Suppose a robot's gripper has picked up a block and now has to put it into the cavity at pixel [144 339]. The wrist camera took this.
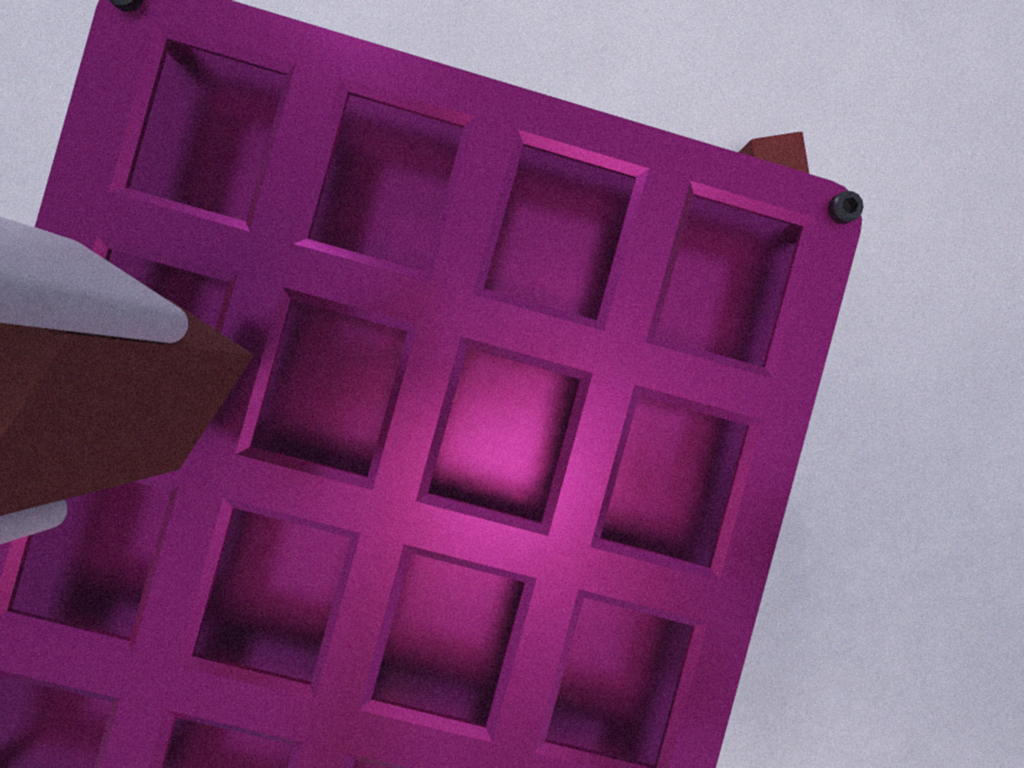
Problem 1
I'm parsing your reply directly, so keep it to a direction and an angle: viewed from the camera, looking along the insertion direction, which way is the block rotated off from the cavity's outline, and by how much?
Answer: clockwise 18°
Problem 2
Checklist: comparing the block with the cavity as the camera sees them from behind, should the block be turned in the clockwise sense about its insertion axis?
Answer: No
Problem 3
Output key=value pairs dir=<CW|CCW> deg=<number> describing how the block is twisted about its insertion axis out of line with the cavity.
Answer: dir=CW deg=18
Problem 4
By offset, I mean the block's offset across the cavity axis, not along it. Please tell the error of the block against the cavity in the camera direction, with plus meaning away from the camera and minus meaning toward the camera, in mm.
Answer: -15 mm
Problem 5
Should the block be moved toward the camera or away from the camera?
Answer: away from the camera
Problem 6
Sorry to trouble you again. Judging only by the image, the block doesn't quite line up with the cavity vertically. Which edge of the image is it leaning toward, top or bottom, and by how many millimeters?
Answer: Bottom, 9 mm
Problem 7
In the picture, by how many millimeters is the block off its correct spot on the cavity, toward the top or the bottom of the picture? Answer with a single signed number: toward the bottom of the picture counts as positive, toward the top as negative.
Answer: +9 mm
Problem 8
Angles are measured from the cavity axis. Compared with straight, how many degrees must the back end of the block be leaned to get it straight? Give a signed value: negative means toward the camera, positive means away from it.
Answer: -2°
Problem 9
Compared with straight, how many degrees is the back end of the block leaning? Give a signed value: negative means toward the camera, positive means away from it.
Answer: +2°
